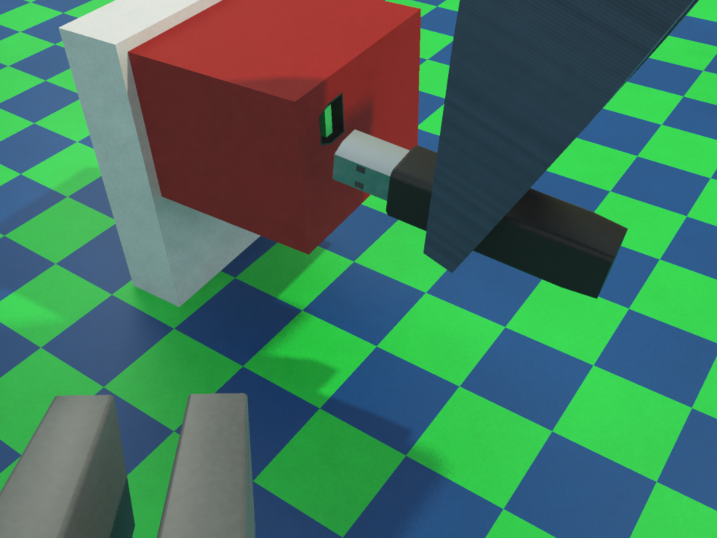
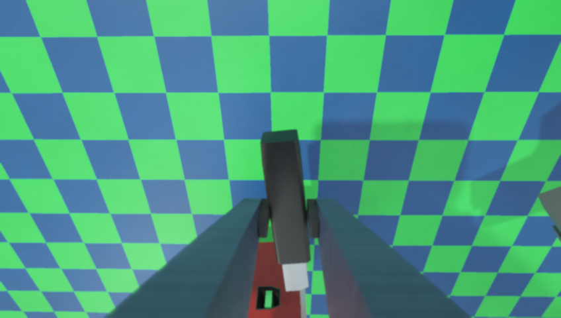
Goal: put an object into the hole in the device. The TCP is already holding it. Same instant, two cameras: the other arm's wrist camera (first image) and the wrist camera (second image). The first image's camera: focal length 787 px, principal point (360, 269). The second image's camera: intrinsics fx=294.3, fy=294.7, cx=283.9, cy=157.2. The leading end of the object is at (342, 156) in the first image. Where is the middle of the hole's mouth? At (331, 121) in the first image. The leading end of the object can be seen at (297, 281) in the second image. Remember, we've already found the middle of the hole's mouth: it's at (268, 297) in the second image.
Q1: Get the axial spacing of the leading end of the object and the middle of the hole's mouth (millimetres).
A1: 9.4
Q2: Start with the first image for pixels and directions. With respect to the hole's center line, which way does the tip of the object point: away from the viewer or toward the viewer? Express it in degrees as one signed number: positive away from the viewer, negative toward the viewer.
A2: -7
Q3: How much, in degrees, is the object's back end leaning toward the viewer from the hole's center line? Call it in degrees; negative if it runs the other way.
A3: -7
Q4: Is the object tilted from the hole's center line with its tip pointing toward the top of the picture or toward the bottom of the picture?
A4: Up
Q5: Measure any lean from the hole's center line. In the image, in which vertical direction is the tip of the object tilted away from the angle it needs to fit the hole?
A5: Up
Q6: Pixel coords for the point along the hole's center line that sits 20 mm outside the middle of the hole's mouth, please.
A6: (420, 148)
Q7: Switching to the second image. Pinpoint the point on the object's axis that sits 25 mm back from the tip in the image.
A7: (289, 218)
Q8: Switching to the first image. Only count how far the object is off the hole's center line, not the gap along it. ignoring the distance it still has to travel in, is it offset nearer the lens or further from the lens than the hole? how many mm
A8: nearer the lens, 8.9 mm
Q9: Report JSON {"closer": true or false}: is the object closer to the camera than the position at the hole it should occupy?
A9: {"closer": true}
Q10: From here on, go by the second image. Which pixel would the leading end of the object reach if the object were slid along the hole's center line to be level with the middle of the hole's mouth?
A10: (298, 299)
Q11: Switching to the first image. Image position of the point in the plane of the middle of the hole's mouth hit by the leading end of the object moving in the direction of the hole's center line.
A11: (300, 142)
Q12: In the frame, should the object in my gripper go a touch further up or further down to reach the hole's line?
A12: up
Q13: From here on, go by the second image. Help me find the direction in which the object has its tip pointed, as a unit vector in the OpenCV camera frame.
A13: [0.11, 0.92, 0.39]
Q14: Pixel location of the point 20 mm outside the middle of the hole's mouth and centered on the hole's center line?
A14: (263, 258)
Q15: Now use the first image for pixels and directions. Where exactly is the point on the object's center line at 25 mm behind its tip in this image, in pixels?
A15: (466, 205)
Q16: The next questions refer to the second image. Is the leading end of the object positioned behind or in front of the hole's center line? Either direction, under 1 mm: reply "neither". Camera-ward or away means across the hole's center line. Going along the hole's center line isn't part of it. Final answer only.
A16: In front
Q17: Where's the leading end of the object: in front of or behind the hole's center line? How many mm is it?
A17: 1.9 mm in front
